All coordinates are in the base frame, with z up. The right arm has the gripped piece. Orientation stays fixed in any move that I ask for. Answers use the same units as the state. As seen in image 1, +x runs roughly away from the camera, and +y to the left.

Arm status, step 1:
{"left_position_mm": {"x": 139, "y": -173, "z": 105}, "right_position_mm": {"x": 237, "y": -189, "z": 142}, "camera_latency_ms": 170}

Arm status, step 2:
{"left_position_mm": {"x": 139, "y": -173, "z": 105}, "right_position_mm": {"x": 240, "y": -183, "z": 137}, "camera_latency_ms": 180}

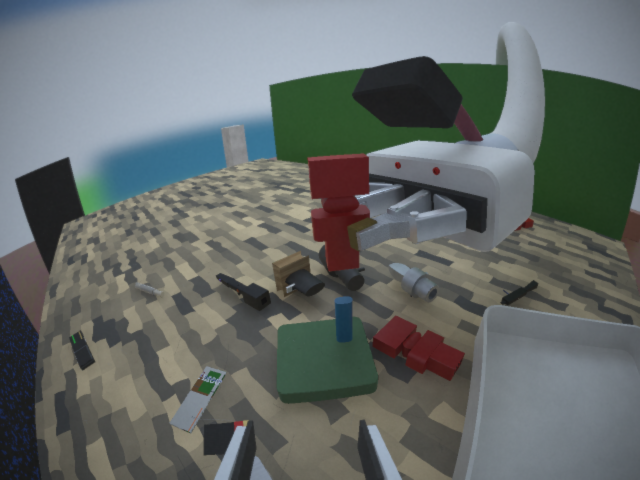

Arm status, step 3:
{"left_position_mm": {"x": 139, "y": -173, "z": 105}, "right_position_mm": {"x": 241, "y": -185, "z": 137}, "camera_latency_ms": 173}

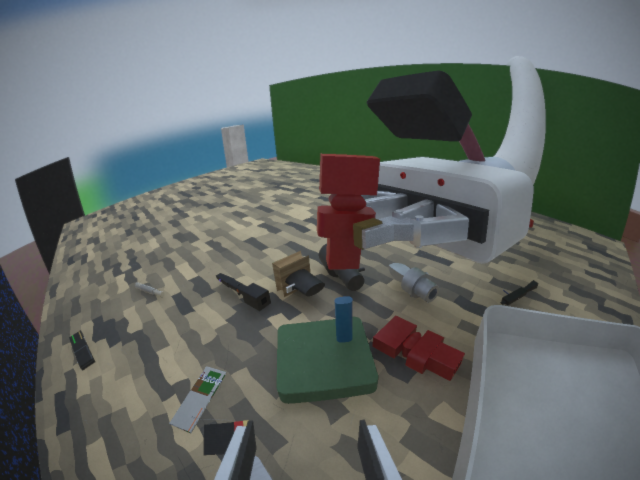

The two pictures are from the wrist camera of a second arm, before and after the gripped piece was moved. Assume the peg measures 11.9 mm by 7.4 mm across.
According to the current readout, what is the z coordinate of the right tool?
137 mm

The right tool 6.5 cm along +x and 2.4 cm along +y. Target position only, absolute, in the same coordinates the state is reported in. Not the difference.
{"x": 306, "y": -161, "z": 137}
